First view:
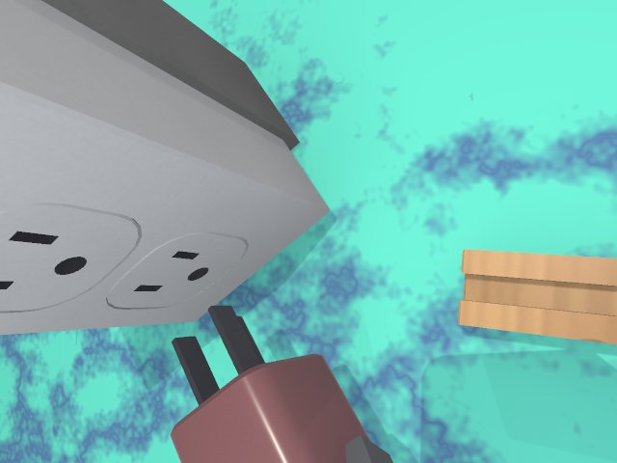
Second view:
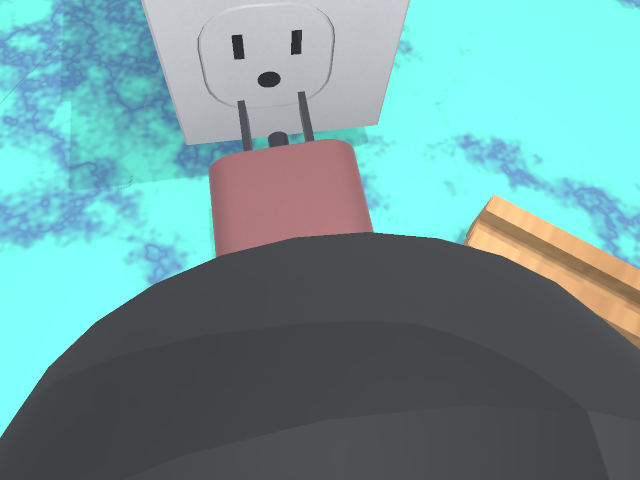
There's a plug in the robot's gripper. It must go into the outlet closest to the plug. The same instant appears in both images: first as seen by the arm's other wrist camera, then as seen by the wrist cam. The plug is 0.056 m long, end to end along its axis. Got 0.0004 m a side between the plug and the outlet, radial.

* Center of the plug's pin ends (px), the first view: [216, 321]
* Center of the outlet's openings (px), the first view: [182, 273]
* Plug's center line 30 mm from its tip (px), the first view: [275, 444]
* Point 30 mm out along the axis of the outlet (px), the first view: [241, 388]
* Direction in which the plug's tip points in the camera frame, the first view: [-0.48, -0.78, 0.40]
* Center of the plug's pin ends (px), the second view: [274, 120]
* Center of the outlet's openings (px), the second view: [268, 61]
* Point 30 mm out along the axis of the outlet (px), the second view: [286, 175]
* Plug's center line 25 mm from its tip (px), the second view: [290, 217]
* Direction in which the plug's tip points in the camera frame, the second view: [-0.17, -0.89, 0.43]
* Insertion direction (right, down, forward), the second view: [-0.17, -0.91, 0.39]
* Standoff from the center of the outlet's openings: 13.2 mm
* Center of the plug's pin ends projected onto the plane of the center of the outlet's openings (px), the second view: [267, 74]
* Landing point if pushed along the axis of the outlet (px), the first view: [192, 274]

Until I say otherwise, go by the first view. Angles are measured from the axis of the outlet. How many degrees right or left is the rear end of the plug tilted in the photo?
2° left.

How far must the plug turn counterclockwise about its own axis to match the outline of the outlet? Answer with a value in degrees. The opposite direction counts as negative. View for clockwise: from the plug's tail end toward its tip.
-4

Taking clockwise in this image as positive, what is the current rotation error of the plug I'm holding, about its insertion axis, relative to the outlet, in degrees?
-4°

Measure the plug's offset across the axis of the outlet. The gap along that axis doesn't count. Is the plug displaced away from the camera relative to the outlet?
Yes

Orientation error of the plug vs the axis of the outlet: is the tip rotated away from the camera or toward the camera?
Away

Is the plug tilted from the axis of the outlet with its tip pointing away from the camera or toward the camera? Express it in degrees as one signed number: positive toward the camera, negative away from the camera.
-2

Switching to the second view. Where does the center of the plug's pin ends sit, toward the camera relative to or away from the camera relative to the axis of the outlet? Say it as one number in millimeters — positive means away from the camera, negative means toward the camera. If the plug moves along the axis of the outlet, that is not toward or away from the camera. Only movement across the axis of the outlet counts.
3.9

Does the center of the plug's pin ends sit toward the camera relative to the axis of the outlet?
No
